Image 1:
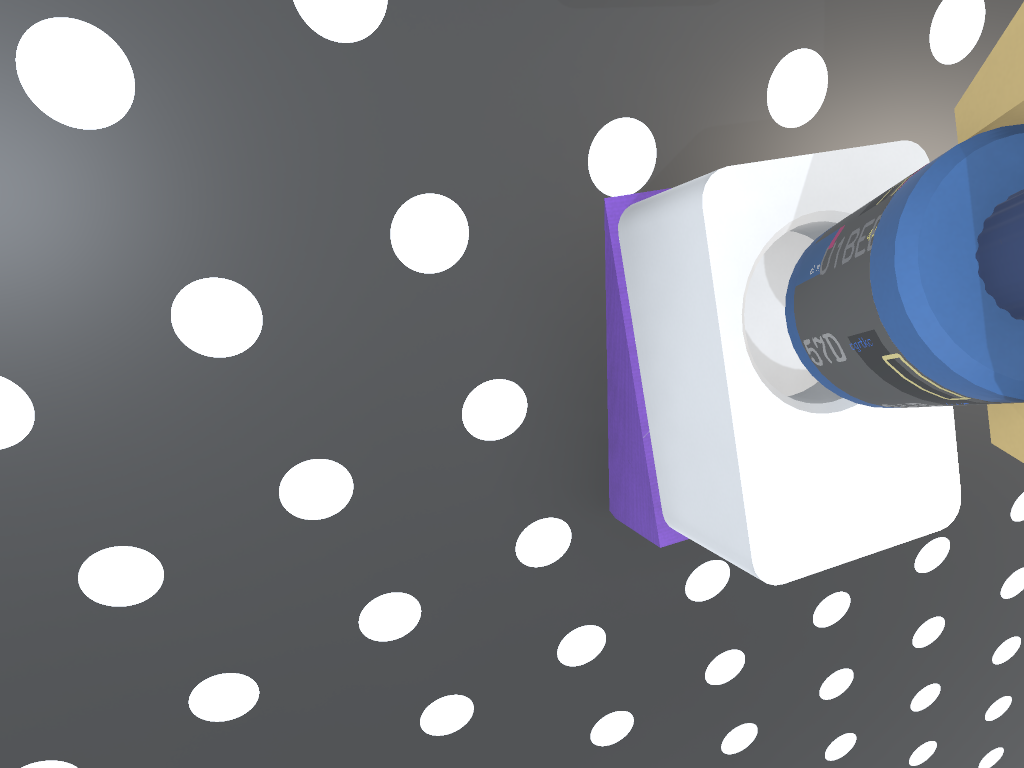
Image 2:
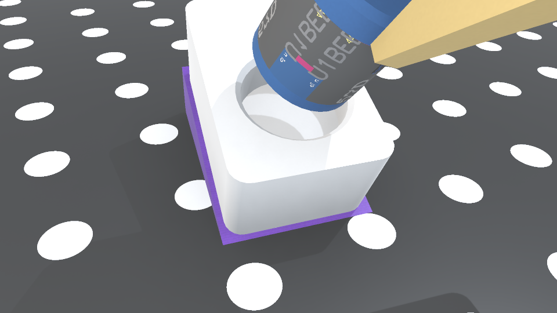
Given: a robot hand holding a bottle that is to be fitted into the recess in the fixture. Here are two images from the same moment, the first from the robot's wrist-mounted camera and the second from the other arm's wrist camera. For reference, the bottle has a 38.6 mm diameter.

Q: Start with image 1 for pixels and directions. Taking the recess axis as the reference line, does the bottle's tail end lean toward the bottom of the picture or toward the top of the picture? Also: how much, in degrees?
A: up, 9°
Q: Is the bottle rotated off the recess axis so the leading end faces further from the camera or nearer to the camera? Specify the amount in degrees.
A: further, 17°
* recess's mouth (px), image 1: (829, 313)
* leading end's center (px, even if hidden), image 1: (878, 311)
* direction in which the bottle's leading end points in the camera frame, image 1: [0.03, 0.06, 1.00]
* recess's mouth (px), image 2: (295, 92)
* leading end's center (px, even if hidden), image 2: (302, 65)
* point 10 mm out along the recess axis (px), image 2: (300, 72)
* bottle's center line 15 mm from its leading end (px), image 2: (325, 36)
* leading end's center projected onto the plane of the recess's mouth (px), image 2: (295, 92)
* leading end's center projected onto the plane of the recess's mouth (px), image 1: (829, 313)
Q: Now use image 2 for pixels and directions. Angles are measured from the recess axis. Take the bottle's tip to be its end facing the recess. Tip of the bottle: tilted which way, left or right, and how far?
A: 19° to the left
